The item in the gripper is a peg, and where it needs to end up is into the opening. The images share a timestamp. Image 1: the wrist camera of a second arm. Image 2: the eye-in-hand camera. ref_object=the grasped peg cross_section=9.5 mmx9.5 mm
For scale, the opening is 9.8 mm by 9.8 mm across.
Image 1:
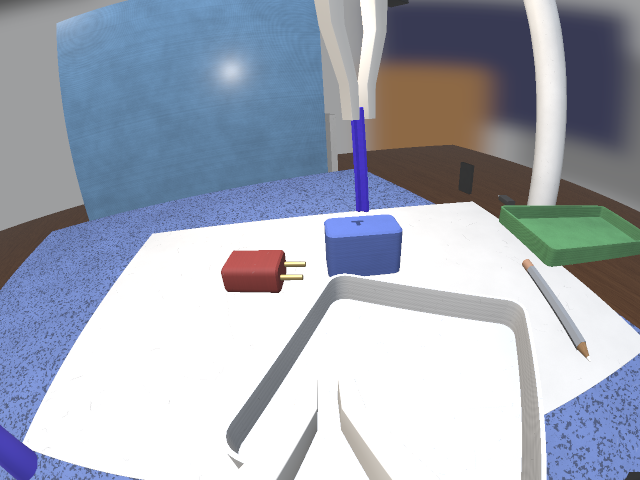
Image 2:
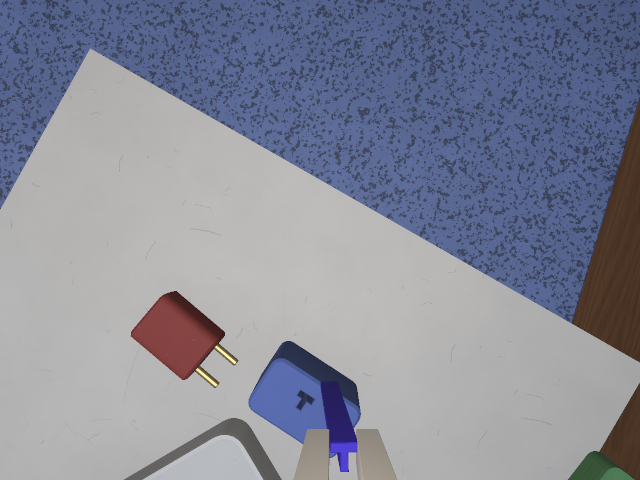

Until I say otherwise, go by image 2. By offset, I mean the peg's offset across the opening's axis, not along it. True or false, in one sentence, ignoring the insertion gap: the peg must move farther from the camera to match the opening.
True, it must move farther from the camera.
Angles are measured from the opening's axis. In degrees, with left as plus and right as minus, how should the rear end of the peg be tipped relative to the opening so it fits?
+3°
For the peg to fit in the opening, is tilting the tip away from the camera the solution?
No
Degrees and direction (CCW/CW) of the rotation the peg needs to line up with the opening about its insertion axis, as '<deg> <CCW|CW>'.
33 CW
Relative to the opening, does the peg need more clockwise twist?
Yes.
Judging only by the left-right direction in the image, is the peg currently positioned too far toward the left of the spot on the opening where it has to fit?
No
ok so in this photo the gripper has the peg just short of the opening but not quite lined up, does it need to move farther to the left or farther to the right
farther to the left
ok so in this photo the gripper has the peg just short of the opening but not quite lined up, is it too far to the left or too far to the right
too far to the right
